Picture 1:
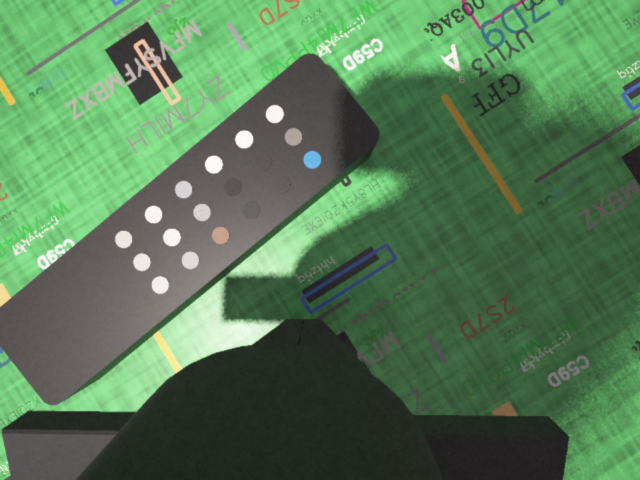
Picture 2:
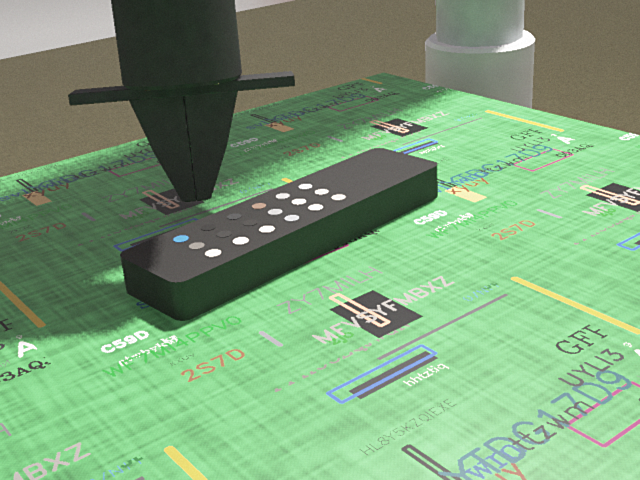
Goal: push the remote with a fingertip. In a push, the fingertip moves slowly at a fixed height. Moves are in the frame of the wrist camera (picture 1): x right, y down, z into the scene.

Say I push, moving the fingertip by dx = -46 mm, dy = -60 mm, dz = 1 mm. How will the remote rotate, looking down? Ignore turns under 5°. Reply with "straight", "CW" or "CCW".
CCW

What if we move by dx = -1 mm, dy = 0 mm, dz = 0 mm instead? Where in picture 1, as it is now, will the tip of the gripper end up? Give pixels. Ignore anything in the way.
(301, 330)

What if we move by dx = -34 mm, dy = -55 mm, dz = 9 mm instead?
(233, 206)
